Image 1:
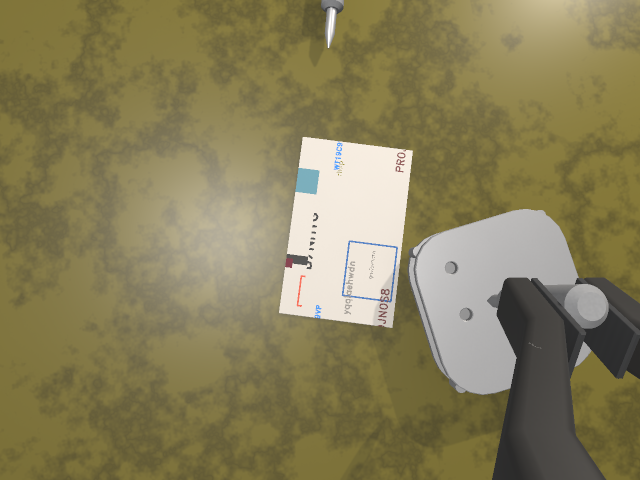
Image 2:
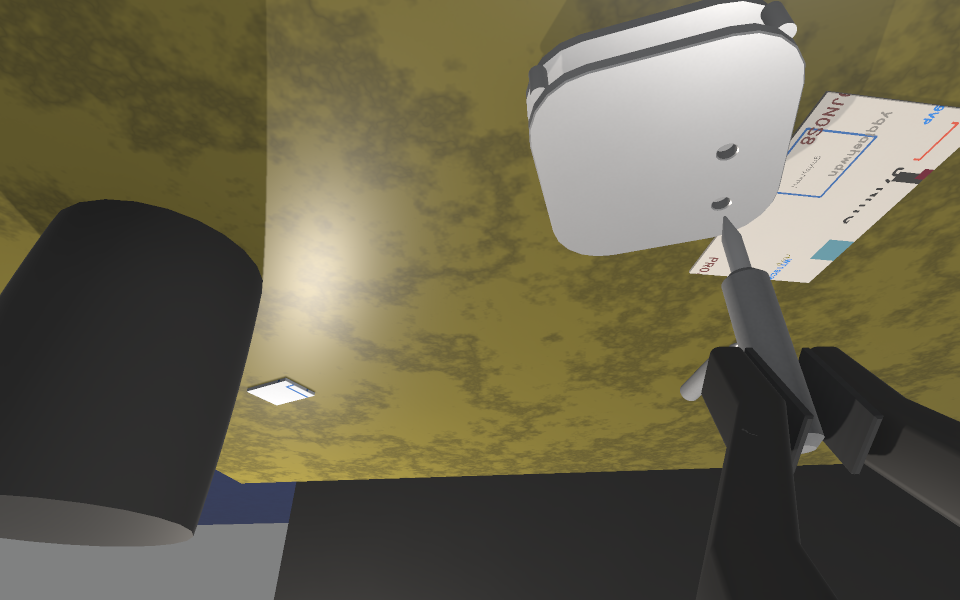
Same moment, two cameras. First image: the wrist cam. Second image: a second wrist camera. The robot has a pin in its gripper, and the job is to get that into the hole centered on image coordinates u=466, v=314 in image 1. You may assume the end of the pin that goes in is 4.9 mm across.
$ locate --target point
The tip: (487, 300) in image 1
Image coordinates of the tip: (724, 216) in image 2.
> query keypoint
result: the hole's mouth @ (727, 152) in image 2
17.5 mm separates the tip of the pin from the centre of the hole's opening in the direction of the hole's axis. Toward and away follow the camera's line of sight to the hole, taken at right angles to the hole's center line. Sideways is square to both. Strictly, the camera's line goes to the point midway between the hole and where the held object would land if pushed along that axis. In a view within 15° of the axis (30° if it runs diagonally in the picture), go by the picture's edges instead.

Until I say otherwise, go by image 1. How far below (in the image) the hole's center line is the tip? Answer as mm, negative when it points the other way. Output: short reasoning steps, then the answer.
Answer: Tip at (487, 300), hole at (466, 314)
Gap along the axis ≈ 17.5 mm
Pushed straight in, it lands at (471, 297)
Its miss has a component of 17.6 px toward the top of the picture
Scale that way ≈ 2.3 px/mm
Offset = 17.6 / 2.3 = 7.7 mm
=> -7.7

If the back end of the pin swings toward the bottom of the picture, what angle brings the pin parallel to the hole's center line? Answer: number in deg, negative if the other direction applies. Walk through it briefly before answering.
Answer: Tip at (487, 300)
50 mm back along its center line: (560, 304)
If it were straight, that would be at (560, 313)
The difference has a component of 8.6 px toward the top of the picture
At about 3.64 px/mm, that's 8.6 / 3.64 = 2.4 mm
Its back end leans asin(2.4 / 50) = 3° that way, so its tip points toward the bottom of the picture
=> 3

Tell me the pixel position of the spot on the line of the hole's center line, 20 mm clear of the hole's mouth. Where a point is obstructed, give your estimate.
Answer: (484, 320)

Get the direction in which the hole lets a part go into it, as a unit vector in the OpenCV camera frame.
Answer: [0.00, 0.07, 1.00]

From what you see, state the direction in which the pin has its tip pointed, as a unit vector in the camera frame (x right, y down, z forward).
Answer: [0.00, 0.12, 0.99]

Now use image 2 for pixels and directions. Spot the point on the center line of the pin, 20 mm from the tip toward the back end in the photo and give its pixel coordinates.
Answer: (743, 278)

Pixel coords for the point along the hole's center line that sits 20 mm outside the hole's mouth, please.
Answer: (747, 204)

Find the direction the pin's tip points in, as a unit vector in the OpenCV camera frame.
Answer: [0.00, -0.85, 0.52]

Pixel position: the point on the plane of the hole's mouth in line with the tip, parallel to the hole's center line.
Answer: (708, 172)

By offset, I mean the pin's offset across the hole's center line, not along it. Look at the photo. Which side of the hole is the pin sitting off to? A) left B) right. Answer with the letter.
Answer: A
